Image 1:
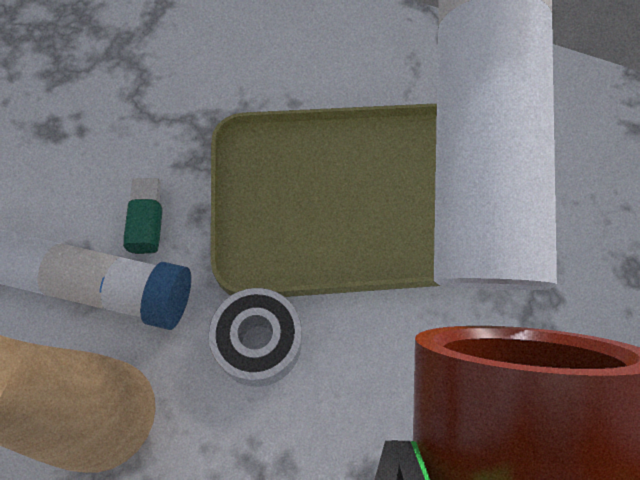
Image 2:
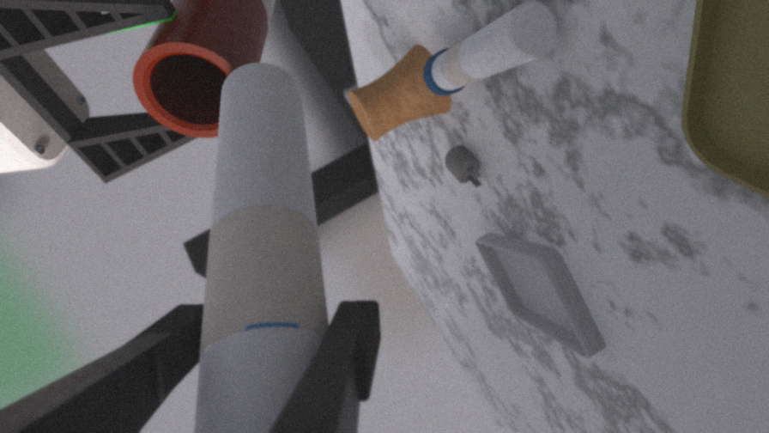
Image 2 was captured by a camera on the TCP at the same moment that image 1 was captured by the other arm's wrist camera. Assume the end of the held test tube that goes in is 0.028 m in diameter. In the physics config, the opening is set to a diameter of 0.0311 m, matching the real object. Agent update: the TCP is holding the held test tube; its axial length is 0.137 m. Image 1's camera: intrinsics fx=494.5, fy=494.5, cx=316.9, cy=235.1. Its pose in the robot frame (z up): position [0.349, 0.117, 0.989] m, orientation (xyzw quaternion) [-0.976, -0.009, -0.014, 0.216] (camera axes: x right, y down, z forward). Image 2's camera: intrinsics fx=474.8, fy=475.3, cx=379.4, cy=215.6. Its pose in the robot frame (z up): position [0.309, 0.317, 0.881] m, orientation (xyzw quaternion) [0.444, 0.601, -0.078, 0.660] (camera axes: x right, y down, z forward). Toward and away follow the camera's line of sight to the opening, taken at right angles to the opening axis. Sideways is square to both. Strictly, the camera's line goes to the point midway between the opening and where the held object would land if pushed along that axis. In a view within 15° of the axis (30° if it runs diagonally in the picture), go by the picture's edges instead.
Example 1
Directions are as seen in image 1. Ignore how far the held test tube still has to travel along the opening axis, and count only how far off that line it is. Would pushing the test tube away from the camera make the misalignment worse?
Yes
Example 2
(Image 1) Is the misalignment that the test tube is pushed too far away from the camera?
Yes
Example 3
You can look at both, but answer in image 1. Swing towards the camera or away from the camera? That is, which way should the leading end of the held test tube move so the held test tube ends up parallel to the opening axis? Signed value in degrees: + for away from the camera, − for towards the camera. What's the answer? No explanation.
+8
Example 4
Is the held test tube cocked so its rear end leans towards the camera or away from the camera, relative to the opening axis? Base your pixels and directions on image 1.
Away
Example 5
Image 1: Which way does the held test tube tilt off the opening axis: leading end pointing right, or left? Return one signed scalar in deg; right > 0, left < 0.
+1
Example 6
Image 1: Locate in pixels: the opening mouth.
(529,344)
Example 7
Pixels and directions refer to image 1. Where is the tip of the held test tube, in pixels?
(492,286)
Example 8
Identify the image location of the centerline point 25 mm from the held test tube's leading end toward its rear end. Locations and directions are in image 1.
(492,186)
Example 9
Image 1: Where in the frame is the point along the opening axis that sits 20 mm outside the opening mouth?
(531,237)
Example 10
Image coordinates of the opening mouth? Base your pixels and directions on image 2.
(192,94)
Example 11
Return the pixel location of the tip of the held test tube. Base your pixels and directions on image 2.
(262,96)
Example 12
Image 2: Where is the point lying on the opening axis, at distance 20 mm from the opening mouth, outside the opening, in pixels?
(179,127)
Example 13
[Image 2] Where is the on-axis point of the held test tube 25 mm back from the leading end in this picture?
(263,140)
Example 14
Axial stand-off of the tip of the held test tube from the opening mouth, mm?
8.2 mm
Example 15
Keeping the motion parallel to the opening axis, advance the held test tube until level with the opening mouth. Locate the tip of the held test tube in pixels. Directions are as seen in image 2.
(265,83)
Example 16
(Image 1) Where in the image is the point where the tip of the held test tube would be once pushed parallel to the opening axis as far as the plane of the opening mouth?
(492,320)
